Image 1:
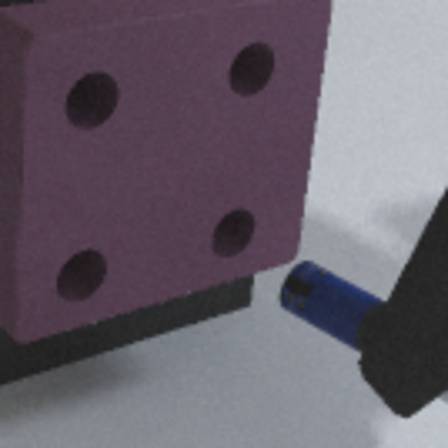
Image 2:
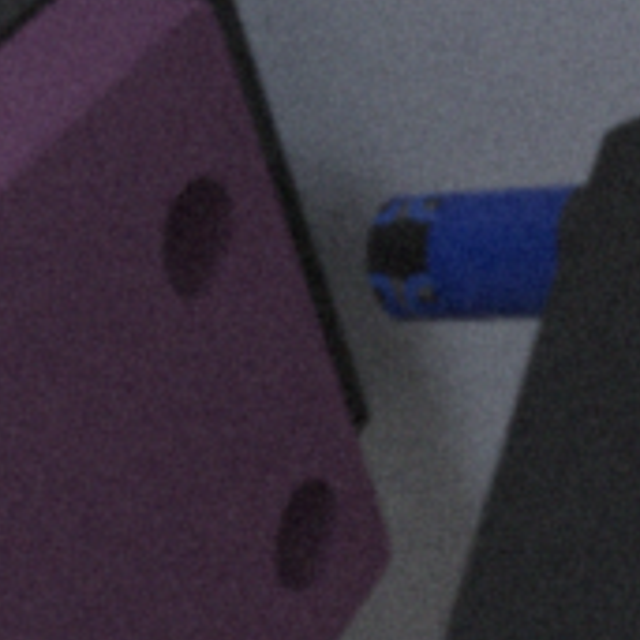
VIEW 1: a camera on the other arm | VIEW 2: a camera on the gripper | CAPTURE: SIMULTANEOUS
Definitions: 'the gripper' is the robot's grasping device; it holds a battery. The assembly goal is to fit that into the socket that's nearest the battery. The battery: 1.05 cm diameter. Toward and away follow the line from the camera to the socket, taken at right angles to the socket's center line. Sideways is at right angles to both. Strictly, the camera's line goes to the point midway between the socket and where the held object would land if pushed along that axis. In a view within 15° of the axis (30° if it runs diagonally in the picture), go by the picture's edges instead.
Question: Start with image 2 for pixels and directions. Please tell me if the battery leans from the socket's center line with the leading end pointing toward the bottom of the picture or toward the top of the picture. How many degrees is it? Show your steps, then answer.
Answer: Leading end at (402, 258)
10 mm back along its center line: (502, 254)
If it were straight, that would be at (508, 271)
The difference has a component of 15.8 px toward the top of the picture
At about 12.57 px/mm, that's 15.8 / 12.57 = 1.3 mm
Its tail end leans asin(1.3 / 10) = 7° that way, so its leading end points toward the bottom of the picture
Answer: Down, 7°
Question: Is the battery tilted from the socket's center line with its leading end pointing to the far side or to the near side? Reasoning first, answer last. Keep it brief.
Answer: If it were straight, the battery would be seen about 59° from end-on
It's seen about 53° from end-on
Its tail end leans 59 - 53 = 6° to the near side, so its leading end points to the far side
Answer: Far side
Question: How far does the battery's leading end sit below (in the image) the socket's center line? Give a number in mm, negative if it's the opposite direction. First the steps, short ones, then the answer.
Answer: Leading end at (402, 258), socket at (200, 238)
Gap along the axis ≈ 20.2 mm
Pushed straight in, it lands at (206, 234)
Its miss has a component of 4.5 px toward the top of the picture
Scale that way ≈ 11.48 px/mm
Offset = 4.5 / 11.48 = 0.4 mm
Answer: -0.4
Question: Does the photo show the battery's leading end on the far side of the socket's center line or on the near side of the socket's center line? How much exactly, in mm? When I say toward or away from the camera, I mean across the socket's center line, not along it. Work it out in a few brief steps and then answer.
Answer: Image 2: leading end at (402, 258), socket at (200, 238)
Image 1: leading end at (296, 284), socket at (233, 233)
Let g be the gap along the axis, d the offset away from image 2's camera, and s the offset downward in image 2
s ≈ -0.4 mm
In image 2 it looks 16.7 mm out along the axis: 0.8 g + 0.6 d = 16.7
In image 1 it looks 0.8 mm across the axis (down is positive): 1.0 d - 0.01 s = 0.8
Solving: g = 20.3 mm, d = 0.8 mm
Answer: Far side, 0.8 mm
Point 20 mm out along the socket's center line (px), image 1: (297, 280)
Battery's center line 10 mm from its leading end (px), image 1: (337, 307)
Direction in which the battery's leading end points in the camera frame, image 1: [-0.70, -0.36, 0.62]
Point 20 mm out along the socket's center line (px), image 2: (394, 262)
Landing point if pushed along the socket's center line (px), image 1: (232, 237)
